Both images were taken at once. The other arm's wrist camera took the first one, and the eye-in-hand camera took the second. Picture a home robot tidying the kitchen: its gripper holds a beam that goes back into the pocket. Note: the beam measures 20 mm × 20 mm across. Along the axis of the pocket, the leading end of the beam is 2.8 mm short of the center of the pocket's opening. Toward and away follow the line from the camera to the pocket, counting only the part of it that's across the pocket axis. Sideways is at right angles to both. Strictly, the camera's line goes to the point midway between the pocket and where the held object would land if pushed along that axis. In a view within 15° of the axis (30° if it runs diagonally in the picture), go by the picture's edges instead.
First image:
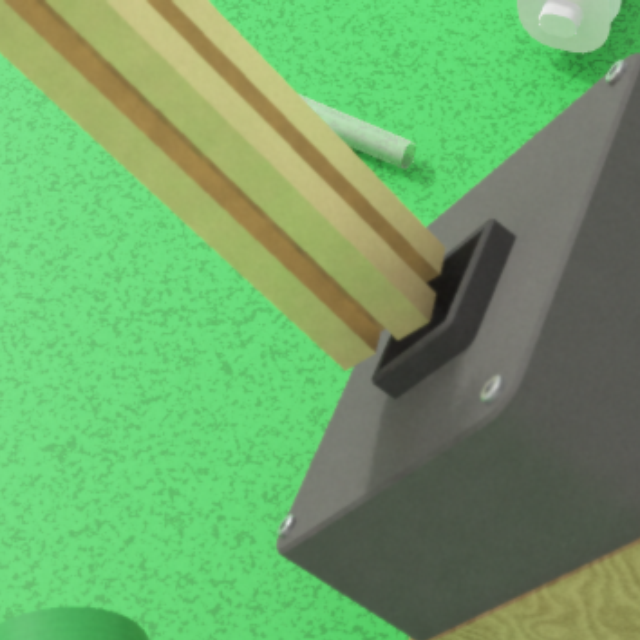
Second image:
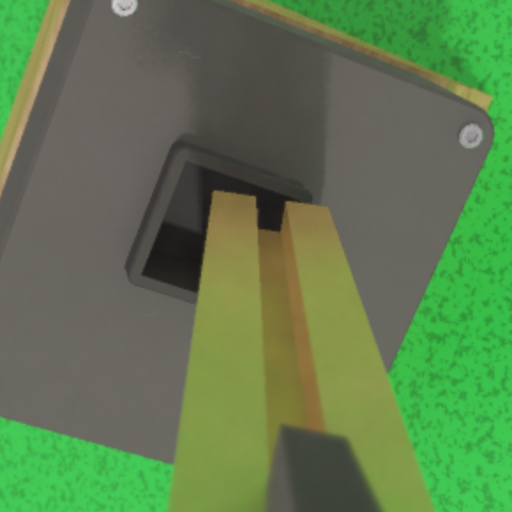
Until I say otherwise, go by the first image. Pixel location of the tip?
[395, 309]
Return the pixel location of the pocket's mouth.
[430, 300]
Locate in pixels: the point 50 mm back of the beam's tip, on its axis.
[184, 102]
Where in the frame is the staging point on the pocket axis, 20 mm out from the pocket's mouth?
[336, 230]
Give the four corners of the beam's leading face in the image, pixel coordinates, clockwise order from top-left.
[364, 297], [445, 247], [429, 321], [345, 371]
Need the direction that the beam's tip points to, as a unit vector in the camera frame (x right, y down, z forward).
[0.62, 0.53, 0.58]
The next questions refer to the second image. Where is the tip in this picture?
[262, 254]
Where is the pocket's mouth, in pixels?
[220, 237]
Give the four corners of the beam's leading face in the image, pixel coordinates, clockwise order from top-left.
[213, 190], [328, 207], [309, 317], [197, 300]
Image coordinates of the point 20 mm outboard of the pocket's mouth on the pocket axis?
[243, 275]
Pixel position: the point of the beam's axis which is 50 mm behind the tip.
[267, 342]
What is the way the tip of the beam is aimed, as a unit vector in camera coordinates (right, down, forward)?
[0.03, -0.23, 0.97]
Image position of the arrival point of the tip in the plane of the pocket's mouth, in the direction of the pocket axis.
[258, 249]
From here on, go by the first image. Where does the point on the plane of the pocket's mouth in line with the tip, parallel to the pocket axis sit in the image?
[408, 318]
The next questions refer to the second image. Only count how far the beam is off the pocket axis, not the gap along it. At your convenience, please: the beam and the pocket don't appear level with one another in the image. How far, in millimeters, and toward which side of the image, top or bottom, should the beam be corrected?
Toward the top, 2.5 mm
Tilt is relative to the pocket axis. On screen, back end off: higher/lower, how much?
Higher, 5°
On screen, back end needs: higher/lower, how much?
Lower, 5°
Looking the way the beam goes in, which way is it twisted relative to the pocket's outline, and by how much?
Counterclockwise, 13°
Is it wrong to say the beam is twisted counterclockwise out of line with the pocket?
No
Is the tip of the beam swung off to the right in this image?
Yes.
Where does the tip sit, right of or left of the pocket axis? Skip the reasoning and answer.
right
